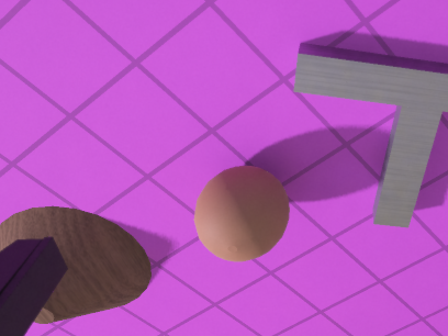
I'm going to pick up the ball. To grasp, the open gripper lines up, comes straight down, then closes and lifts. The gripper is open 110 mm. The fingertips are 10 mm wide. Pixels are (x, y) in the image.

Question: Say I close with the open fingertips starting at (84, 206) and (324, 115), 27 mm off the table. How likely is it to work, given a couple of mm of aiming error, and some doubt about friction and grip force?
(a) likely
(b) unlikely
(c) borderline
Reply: b
